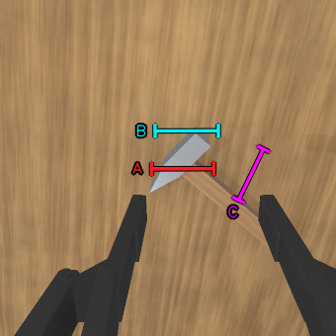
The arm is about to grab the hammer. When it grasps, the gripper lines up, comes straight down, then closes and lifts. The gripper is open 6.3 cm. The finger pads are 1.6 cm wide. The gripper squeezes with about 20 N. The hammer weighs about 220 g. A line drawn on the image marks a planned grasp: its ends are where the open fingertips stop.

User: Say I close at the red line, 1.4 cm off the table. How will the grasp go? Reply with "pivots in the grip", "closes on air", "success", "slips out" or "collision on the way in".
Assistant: success
